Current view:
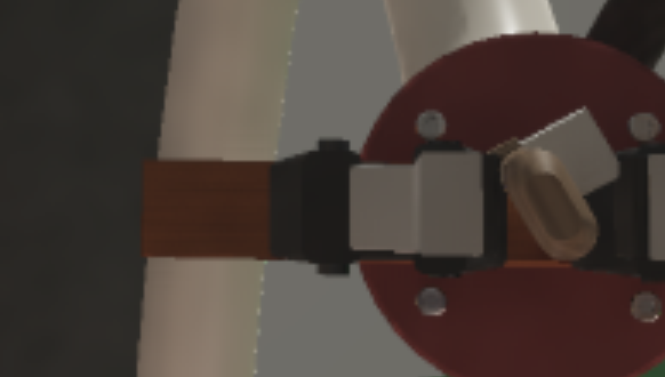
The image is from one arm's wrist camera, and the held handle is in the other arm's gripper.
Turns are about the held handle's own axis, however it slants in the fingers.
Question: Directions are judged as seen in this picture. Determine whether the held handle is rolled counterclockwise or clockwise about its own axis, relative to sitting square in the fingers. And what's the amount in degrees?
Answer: counterclockwise, 30°

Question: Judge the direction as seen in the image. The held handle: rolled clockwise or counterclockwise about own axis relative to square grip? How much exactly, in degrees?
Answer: counterclockwise, 30°

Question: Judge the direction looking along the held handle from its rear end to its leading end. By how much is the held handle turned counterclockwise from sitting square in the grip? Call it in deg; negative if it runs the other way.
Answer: -30
